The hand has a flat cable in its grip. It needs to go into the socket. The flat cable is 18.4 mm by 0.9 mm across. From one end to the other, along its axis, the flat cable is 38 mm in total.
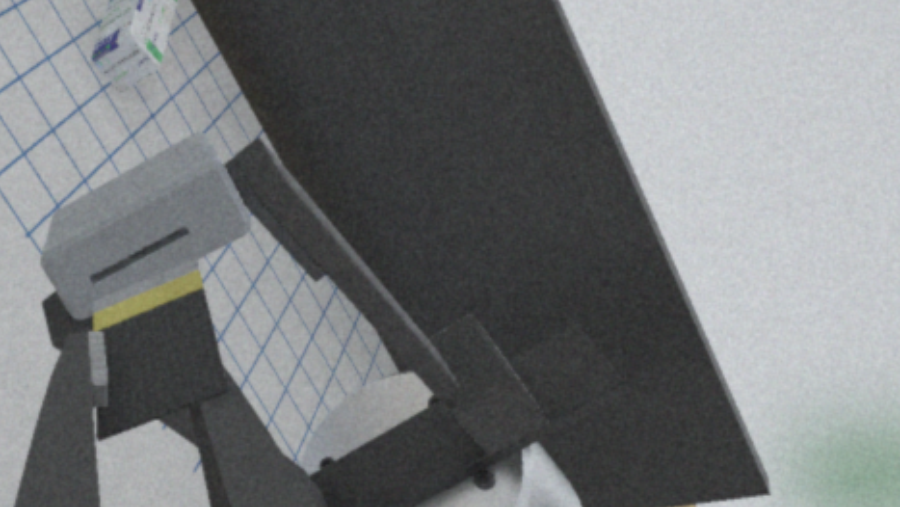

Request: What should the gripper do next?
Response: Swing the flat cable's back end 9° towards the camera, pivoting on its tip. Twist it 4° counterclockwise, as seen from its back end. Move the flat cable 1 mm left and 2 mm towards the camera. Then slide it straight in.
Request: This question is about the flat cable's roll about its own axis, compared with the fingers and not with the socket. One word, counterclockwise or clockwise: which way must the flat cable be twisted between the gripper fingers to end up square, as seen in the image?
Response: clockwise
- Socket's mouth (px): (138, 256)
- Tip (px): (144, 282)
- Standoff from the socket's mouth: 10 mm
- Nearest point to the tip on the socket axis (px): (139, 272)
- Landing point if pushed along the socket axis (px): (143, 265)
